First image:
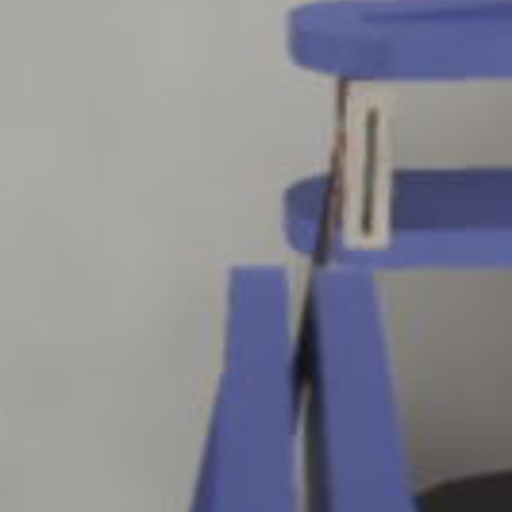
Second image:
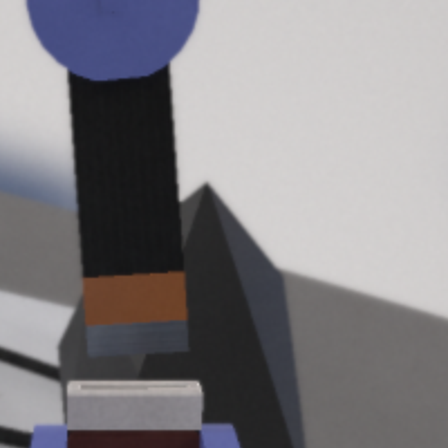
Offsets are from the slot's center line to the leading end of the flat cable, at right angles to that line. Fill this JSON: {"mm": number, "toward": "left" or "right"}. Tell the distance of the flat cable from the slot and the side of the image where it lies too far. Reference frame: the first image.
{"mm": 3.3, "toward": "left"}
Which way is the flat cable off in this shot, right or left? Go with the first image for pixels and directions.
It's off to the left.
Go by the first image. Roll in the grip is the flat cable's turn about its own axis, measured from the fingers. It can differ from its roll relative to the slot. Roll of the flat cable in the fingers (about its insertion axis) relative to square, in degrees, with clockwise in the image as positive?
3°
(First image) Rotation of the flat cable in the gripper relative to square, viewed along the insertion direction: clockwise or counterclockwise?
Clockwise
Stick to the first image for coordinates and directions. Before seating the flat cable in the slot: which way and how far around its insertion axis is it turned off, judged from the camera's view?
clockwise 4°
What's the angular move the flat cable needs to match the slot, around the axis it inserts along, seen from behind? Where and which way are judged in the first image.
4 degrees counterclockwise
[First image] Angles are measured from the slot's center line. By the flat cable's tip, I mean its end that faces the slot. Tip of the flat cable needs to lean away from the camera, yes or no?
Yes
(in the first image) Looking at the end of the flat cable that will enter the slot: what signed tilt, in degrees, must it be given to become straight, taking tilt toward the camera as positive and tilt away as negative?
-3°
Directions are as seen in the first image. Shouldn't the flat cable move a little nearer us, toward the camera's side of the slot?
No
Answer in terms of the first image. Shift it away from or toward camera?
Away
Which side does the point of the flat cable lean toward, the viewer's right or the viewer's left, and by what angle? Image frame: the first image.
The viewer's right, 8°
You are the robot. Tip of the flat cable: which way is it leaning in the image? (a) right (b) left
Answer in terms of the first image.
a
